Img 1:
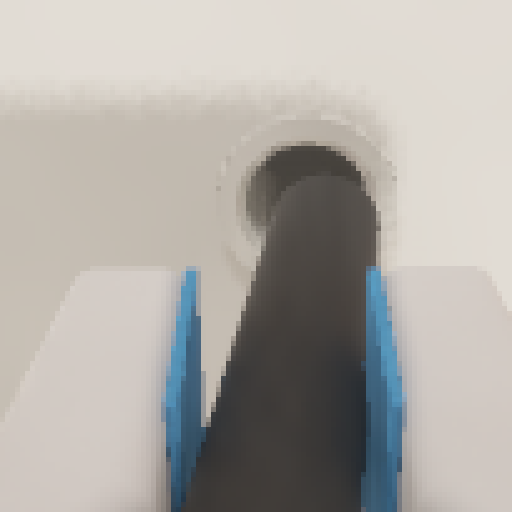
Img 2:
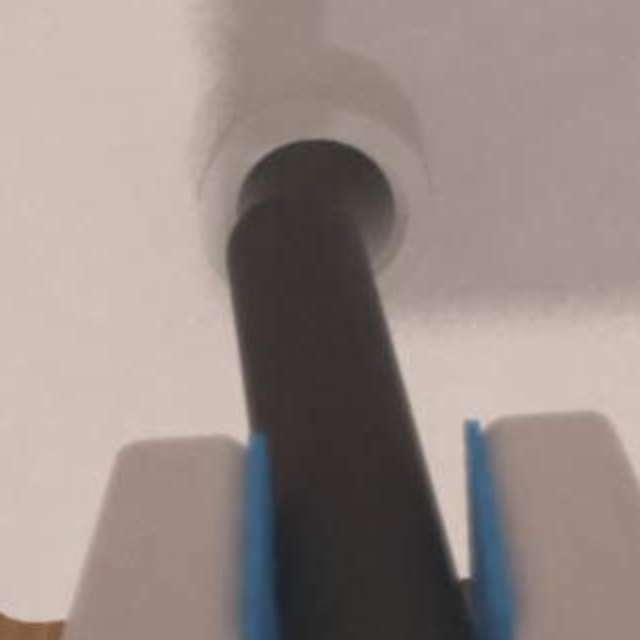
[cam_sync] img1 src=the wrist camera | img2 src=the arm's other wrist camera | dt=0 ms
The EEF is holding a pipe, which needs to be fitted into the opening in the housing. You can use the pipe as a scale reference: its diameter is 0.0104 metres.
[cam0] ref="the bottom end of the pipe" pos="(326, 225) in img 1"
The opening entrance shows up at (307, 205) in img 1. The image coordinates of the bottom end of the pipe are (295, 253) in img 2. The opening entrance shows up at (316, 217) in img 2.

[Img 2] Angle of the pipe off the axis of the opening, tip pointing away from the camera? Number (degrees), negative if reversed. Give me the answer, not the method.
-3
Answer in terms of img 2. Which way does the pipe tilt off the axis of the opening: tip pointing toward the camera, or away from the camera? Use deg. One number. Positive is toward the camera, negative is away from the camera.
+3
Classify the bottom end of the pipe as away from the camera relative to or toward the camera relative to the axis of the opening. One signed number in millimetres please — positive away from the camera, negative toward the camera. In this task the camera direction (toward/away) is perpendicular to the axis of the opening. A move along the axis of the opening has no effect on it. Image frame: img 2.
+0.2
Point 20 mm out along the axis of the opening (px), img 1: (313, 295)
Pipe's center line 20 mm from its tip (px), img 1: (310, 311)
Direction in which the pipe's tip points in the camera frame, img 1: [0.12, -0.41, 0.90]
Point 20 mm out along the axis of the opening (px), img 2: (319, 348)
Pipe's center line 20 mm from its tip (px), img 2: (327, 407)
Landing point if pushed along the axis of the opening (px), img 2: (295, 220)
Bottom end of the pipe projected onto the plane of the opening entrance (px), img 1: (324, 203)
